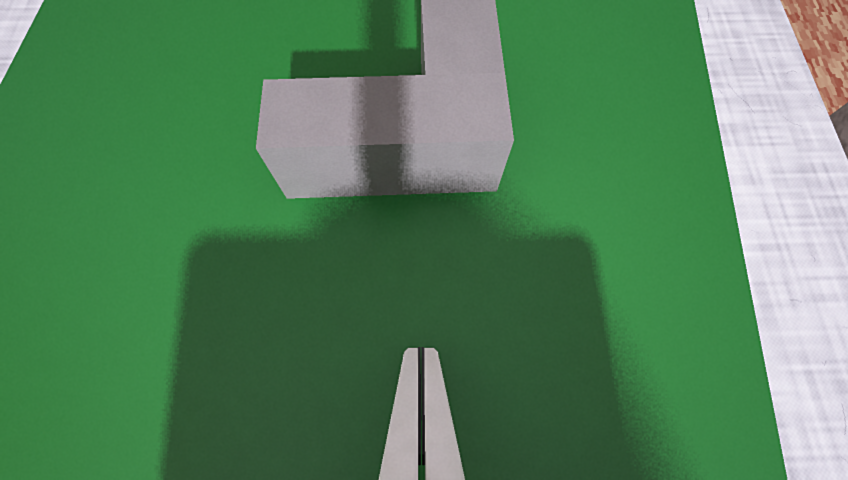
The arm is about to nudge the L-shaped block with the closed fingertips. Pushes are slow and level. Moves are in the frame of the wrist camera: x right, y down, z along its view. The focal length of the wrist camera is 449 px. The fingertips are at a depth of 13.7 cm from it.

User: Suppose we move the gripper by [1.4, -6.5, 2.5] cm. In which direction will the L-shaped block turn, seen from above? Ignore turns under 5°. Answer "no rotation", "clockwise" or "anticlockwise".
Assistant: anticlockwise

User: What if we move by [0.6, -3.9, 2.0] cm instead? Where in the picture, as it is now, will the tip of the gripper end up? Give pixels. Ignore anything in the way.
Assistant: [438, 225]

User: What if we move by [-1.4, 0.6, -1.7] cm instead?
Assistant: [368, 388]

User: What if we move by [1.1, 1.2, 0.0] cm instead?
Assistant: [455, 390]
